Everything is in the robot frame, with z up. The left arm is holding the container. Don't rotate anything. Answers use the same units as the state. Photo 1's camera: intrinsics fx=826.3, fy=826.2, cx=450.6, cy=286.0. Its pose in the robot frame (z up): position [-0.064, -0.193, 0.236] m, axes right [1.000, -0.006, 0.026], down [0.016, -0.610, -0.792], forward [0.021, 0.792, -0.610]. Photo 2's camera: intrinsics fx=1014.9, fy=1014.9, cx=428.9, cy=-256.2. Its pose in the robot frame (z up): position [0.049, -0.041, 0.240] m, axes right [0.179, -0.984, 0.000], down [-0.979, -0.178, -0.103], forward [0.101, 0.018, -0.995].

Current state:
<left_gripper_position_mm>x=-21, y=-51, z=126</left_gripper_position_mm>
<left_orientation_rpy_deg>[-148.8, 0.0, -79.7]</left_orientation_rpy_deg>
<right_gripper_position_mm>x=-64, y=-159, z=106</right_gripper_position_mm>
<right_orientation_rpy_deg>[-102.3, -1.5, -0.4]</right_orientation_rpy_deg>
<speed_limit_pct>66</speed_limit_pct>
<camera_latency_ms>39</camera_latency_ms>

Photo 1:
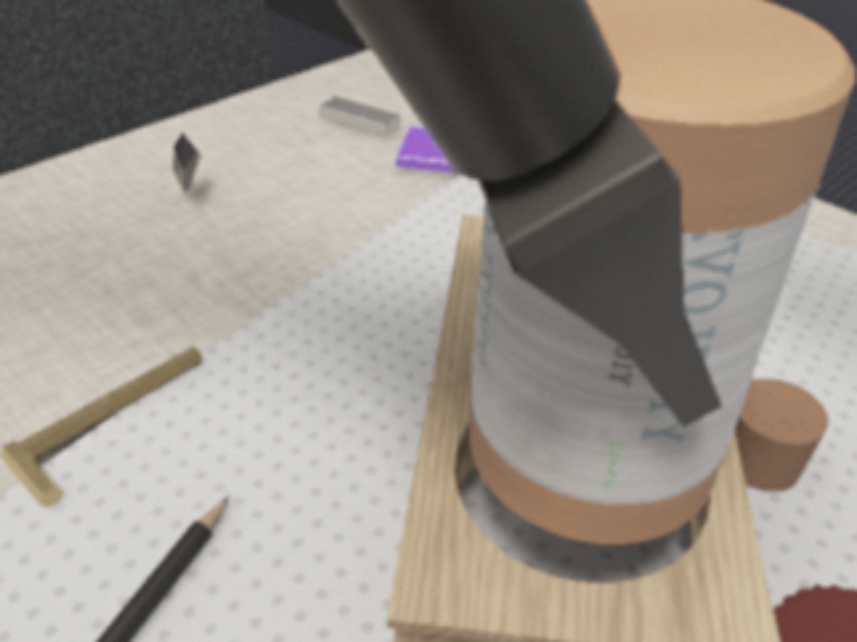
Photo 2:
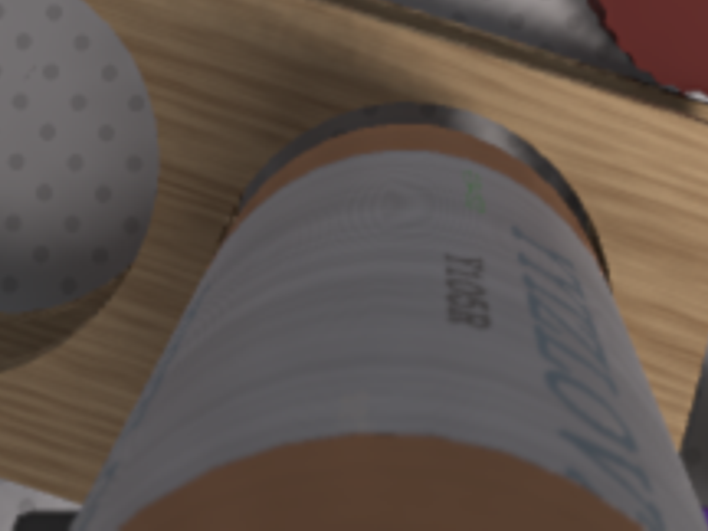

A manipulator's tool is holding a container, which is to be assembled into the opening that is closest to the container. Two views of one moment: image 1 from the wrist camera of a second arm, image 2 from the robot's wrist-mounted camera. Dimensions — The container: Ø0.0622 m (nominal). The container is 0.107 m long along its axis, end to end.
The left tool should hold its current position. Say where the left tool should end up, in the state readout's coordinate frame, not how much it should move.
x=-21, y=-51, z=126
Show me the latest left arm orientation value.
[-148.8, 0.0, -79.7]
